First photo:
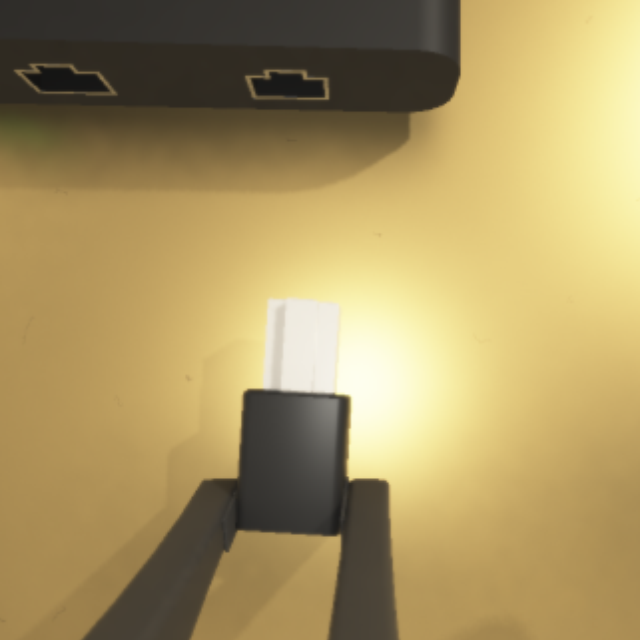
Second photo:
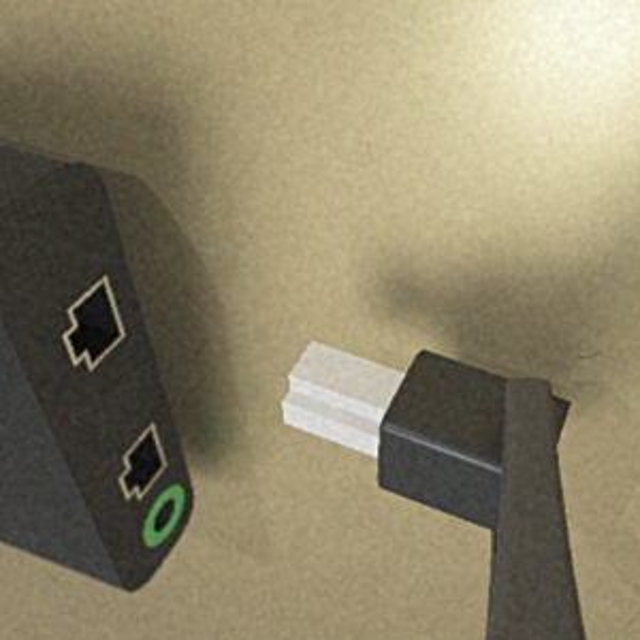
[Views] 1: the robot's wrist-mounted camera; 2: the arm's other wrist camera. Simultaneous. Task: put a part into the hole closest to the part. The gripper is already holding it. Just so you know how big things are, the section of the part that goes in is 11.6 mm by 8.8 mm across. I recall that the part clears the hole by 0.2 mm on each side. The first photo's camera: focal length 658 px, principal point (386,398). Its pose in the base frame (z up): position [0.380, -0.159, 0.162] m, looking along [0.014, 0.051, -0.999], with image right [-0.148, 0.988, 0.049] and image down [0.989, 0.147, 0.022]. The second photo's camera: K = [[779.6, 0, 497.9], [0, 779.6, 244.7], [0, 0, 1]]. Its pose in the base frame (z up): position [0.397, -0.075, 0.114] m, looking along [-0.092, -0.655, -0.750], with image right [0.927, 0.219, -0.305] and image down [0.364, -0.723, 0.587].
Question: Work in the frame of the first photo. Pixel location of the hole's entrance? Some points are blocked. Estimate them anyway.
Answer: (288,88)

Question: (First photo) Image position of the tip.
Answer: (306,303)

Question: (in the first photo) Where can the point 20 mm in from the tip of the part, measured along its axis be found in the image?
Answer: (298,421)

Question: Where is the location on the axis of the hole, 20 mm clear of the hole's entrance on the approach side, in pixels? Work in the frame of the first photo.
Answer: (289,207)

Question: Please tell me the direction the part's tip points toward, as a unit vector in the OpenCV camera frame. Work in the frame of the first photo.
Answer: [0.06, -1.00, -0.02]

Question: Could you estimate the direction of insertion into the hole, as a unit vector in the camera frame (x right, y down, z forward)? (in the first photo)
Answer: [0.00, -1.00, -0.02]

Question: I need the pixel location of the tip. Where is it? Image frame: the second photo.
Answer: (302,382)

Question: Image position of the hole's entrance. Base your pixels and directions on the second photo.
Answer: (97,323)

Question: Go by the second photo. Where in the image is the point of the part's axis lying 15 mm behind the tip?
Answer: (397,417)

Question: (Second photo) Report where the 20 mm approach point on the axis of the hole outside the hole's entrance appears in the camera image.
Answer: (210,359)

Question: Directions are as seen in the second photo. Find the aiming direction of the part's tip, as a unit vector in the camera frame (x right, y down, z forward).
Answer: [-0.94, -0.30, 0.15]

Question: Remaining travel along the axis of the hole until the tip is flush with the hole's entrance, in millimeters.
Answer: 36.2 mm

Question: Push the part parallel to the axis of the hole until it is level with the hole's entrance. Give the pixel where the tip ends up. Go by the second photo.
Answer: (88,314)

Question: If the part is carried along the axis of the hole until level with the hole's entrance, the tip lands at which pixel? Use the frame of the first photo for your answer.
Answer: (306,85)

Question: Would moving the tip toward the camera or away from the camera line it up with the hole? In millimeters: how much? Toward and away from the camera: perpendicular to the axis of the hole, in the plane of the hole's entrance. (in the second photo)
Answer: Away, 3.1 mm

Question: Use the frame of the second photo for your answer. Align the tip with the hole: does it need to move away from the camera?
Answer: Yes

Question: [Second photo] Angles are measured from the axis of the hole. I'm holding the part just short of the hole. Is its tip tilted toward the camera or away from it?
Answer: Toward the camera.

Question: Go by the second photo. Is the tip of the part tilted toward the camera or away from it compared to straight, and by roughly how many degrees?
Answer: Toward the camera, 3°

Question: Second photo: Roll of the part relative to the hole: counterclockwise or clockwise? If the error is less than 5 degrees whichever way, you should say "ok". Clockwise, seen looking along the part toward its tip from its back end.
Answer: ok
